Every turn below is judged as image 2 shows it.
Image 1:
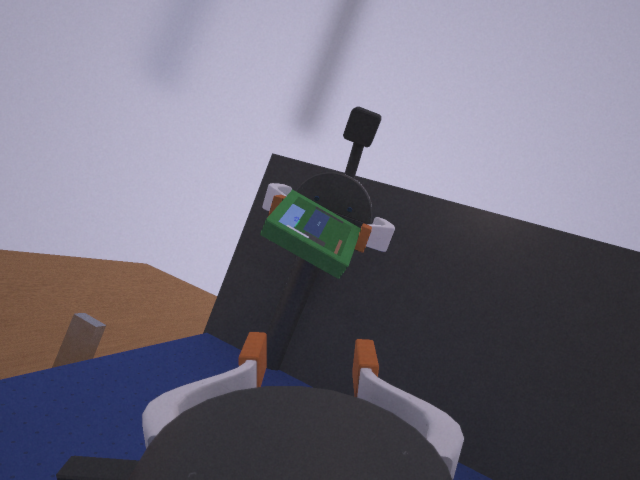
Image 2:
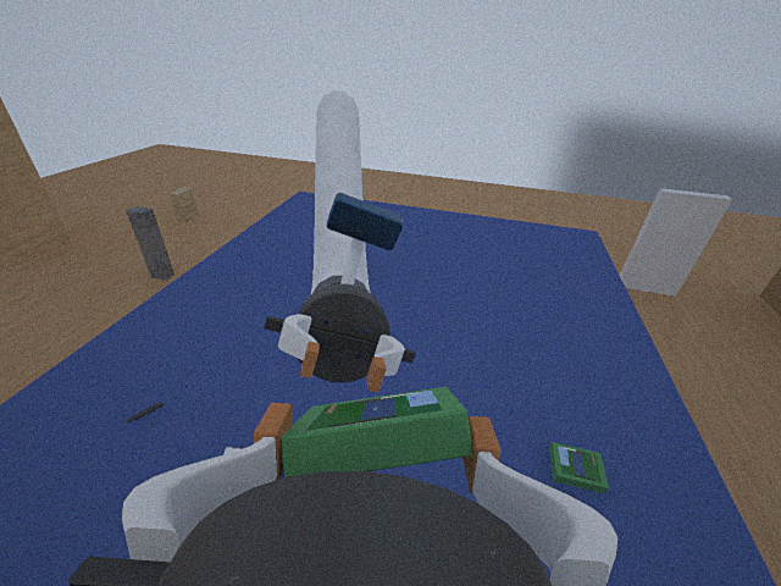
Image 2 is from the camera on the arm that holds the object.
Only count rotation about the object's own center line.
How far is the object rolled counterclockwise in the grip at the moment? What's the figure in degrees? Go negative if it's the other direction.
12

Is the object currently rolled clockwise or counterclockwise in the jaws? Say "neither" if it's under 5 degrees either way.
counterclockwise
